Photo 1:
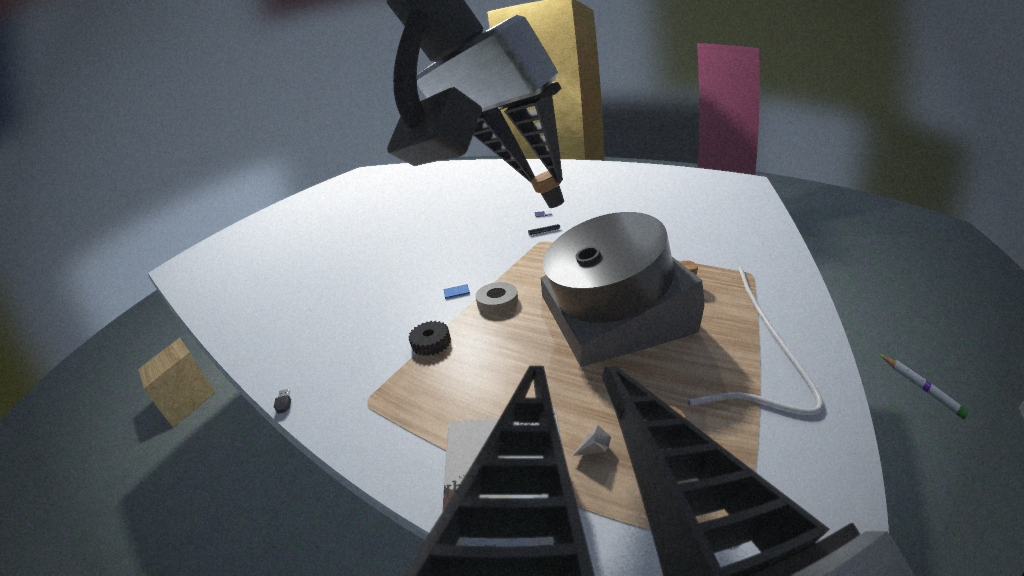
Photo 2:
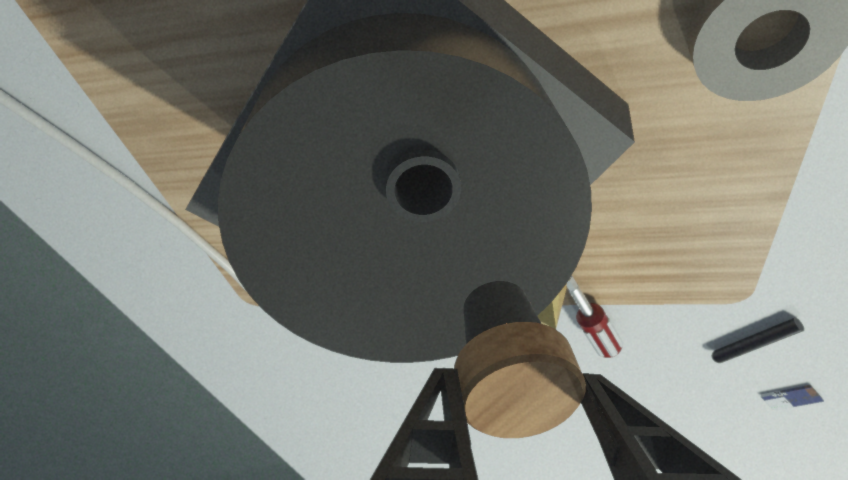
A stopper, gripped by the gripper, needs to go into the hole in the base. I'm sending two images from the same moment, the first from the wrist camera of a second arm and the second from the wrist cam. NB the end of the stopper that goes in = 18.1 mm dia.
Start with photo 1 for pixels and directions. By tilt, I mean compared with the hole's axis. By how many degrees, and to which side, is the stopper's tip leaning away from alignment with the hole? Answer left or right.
2 degrees, right
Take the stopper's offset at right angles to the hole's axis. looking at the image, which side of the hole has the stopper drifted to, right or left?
left
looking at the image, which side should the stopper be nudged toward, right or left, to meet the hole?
right
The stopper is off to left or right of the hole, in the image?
Left
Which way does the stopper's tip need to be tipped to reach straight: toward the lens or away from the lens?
Away from the lens, by 2°.
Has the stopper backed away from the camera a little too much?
Yes
